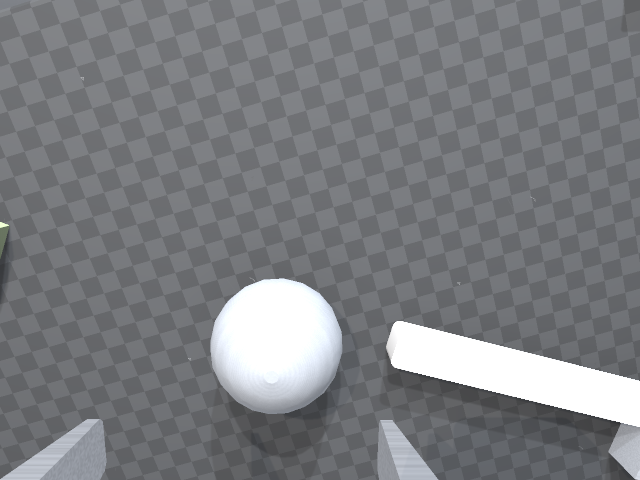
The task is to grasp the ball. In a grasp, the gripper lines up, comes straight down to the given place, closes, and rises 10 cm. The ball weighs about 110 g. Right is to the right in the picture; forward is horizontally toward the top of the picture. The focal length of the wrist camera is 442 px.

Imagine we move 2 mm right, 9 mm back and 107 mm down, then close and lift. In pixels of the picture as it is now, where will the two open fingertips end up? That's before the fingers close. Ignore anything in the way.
(197, 332) and (352, 333)

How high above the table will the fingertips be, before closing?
25 mm

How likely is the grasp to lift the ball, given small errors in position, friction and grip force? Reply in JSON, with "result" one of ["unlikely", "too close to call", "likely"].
{"result": "likely"}
